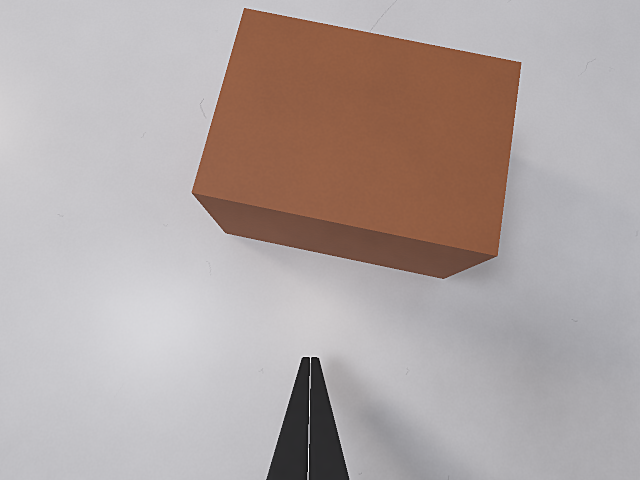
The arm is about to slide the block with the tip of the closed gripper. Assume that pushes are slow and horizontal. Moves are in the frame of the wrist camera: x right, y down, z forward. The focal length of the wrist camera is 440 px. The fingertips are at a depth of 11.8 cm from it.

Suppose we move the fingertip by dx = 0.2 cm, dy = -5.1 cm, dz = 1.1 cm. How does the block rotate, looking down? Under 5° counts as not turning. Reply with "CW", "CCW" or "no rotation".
CW

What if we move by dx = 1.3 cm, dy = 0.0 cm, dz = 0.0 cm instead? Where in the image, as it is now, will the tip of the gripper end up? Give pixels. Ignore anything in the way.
(357, 369)

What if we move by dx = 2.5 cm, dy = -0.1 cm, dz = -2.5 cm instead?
(428, 399)
